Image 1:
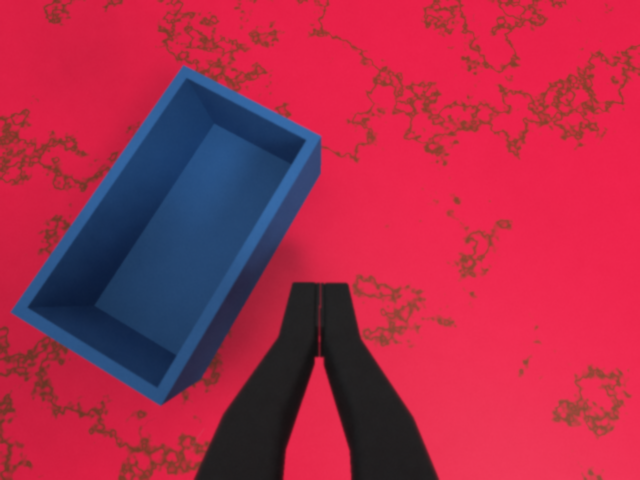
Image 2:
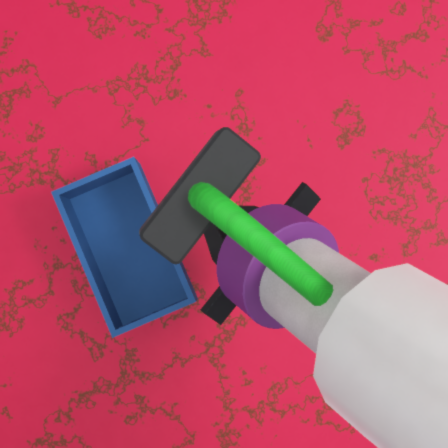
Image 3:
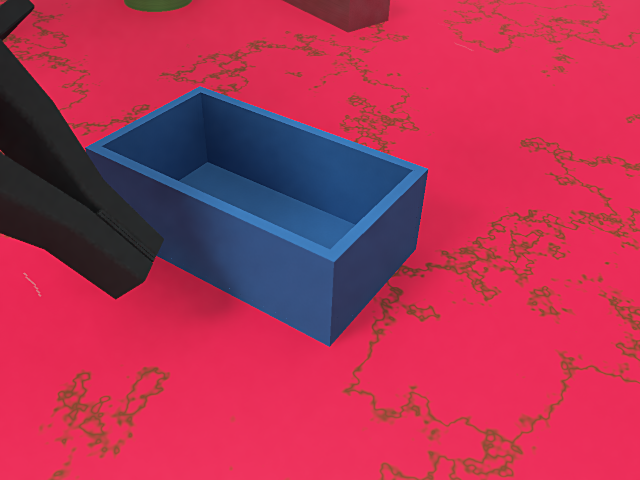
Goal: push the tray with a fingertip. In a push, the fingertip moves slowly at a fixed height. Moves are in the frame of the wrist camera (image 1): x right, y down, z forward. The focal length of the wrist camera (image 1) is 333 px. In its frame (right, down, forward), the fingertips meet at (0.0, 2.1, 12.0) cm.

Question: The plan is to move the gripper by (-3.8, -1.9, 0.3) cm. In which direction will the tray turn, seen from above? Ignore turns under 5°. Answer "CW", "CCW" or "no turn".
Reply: no turn

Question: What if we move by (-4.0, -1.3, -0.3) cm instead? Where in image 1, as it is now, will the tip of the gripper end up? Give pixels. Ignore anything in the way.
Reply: (206, 261)

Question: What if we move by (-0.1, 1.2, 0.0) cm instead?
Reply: (318, 329)

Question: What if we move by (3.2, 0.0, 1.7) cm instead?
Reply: (397, 290)
